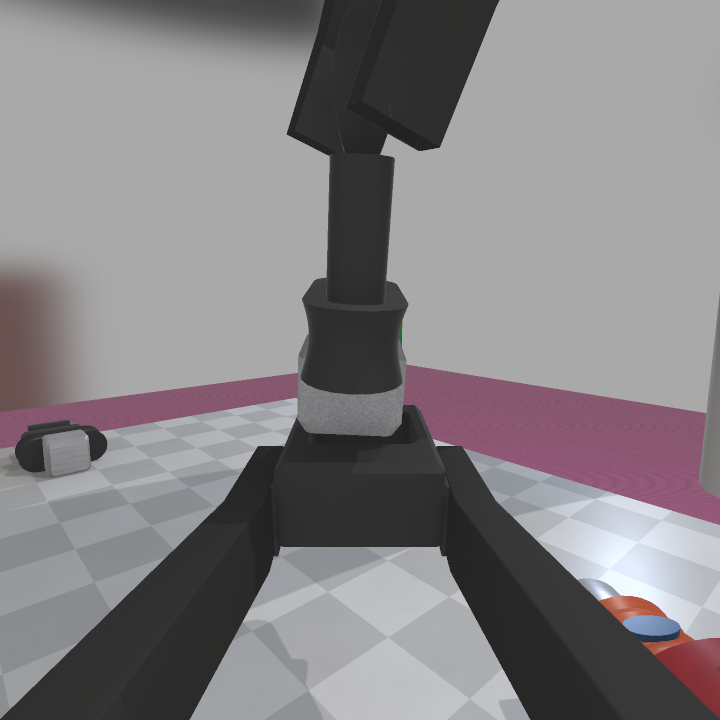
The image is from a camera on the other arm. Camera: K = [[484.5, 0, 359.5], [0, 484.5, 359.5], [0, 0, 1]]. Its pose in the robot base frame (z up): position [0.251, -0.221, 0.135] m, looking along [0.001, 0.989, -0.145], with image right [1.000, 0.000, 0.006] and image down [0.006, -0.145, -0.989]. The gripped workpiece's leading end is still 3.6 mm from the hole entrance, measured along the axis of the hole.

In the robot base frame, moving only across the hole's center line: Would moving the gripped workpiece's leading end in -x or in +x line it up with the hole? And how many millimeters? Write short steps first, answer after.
Move right ≈ 3.7 mm, along [1.00, 0.01, 0.01]
Move away from the camera ≈ 3.1 mm, along [-0.01, 1.00, 0.04]
x: 3.7 × 1.0 + 3.1 × -0.01 = 3.7 mm
Final answer: +x, 3.7 mm
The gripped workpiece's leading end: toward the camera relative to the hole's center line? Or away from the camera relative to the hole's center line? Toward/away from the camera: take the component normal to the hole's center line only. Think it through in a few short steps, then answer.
Leading end at (349, 416), hole at (362, 425)
Gap along the axis ≈ 3.6 mm
Pushed straight in, it lands at (349, 429)
Its miss has a component of 3.5 px toward the camera
Scale that way ≈ 1.12 px/mm
Offset = 3.5 / 1.12 = 3.1 mm
Final answer: toward
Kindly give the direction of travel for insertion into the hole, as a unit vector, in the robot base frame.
[0.01, 0.04, -1.00]
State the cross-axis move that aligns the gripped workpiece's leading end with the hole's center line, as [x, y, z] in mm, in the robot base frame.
[3.7, 3.1, 0.2]
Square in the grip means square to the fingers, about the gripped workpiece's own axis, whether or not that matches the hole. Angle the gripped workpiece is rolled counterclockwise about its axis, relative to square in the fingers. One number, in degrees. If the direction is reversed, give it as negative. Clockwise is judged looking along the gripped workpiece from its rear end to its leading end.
-24
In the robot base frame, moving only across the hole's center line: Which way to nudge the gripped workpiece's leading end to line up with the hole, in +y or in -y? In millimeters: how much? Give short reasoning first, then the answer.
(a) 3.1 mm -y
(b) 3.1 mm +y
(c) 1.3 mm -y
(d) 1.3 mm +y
Move right ≈ 3.7 mm, along [1.00, 0.01, 0.01]
Move away from the camera ≈ 3.1 mm, along [-0.01, 1.00, 0.04]
y: 3.7 × 0.01 + 3.1 × 1.0 = 3.1 mm
Final answer: b
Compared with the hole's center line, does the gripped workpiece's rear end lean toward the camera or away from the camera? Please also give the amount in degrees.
toward, 6 degrees
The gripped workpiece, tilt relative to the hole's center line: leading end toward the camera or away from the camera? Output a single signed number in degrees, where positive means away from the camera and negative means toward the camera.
6
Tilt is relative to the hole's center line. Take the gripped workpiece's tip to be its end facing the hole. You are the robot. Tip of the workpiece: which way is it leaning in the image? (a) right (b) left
b
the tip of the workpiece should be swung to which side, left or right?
right
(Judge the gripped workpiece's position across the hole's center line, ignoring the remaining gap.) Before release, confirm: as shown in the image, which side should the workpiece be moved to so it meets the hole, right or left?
Right
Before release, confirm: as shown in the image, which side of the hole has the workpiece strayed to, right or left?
Left
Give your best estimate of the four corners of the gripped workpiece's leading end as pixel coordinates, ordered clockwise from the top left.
(311, 400), (388, 403), (393, 436), (303, 432)
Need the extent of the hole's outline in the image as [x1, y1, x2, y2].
[304, 410, 420, 444]
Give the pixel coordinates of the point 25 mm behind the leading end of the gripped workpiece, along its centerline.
(353, 331)
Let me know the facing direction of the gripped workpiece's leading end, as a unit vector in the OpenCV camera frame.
[-0.05, 0.96, 0.28]
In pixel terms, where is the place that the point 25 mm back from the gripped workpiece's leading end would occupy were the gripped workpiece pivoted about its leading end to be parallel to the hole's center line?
(349, 329)
